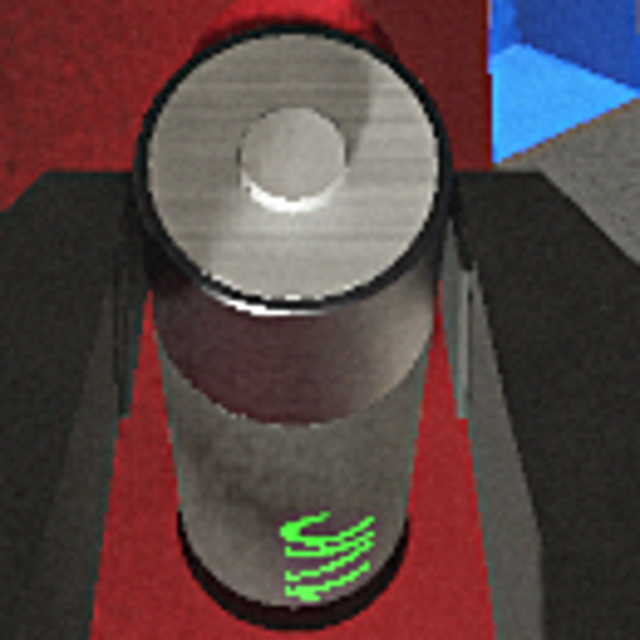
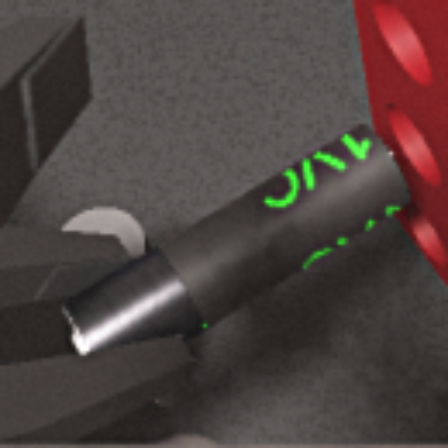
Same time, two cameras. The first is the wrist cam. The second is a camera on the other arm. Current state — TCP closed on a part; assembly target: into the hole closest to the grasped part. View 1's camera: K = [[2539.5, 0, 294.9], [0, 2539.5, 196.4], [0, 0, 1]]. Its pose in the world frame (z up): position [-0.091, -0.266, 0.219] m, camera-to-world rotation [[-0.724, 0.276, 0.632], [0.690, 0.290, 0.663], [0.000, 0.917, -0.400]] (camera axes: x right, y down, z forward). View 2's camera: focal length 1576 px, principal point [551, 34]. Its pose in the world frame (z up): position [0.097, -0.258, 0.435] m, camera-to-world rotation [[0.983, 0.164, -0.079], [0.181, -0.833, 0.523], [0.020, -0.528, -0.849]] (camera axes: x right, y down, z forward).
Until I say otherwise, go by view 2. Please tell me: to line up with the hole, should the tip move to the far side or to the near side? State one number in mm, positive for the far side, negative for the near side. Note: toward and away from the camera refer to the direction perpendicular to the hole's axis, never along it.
0.1
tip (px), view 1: [293, 496]
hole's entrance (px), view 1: [294, 517]
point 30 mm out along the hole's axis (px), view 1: [294, 399]
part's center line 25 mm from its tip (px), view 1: [293, 394]
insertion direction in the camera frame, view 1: [0.00, 0.40, 0.92]
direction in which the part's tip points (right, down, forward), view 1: [0.00, 0.40, 0.92]
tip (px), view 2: [386, 162]
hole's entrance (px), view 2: [413, 145]
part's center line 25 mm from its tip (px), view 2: [275, 230]
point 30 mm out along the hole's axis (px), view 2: [282, 226]
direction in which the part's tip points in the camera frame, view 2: [0.81, -0.49, 0.32]
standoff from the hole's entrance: 6.4 mm
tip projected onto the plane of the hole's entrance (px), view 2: [413, 145]
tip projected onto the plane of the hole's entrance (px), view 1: [293, 519]
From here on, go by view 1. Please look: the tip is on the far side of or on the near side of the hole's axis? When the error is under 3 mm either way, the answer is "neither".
neither
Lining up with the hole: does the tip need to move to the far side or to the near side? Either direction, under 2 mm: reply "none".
none
